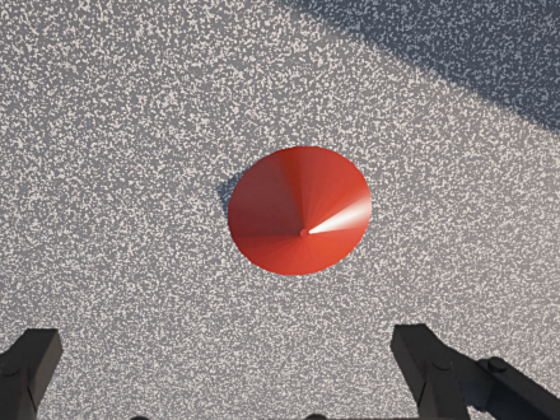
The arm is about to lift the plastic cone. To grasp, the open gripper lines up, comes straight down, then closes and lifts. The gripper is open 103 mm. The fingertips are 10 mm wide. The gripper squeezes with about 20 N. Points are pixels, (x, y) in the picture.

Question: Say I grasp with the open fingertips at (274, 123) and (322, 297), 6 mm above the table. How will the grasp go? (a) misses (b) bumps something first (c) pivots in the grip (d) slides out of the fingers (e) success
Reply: d
